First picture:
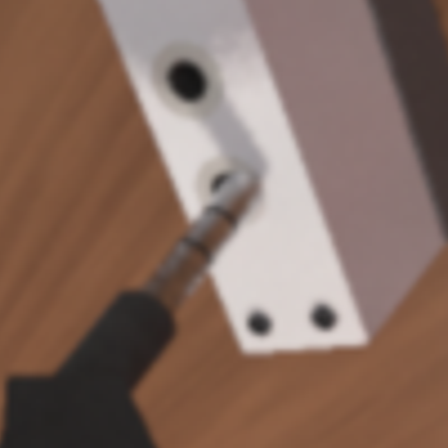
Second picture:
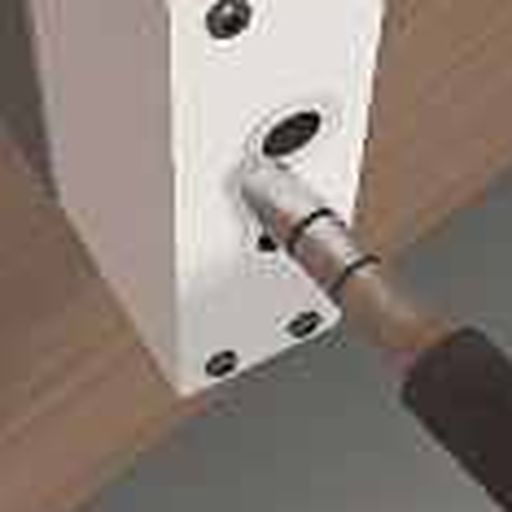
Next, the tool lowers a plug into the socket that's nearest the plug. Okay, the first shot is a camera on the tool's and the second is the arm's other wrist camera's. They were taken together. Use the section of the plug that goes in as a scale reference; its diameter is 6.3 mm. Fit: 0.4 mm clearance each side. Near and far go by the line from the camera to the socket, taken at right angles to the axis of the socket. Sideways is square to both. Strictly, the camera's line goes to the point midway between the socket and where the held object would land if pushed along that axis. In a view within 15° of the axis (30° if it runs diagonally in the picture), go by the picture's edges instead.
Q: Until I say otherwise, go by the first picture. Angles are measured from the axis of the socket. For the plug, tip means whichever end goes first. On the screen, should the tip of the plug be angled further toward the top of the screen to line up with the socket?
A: No
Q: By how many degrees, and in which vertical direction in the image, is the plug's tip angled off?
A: 6.1° up
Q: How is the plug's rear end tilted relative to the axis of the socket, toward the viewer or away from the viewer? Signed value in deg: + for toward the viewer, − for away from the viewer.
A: -9.7
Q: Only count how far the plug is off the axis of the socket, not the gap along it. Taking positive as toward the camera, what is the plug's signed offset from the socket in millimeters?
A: +5.2 mm
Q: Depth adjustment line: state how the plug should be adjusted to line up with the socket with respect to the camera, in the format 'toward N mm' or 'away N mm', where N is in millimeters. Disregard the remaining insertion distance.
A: away 5.2 mm
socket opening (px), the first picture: (230, 192)
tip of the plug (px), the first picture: (247, 186)
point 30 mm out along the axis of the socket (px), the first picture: (131, 287)
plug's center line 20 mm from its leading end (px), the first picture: (181, 270)
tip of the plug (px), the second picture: (260, 180)
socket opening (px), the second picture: (291, 134)
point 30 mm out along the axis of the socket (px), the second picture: (445, 360)
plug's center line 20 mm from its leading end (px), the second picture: (378, 302)
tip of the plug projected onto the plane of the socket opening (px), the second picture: (247, 161)
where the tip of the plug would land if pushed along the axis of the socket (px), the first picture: (255, 178)
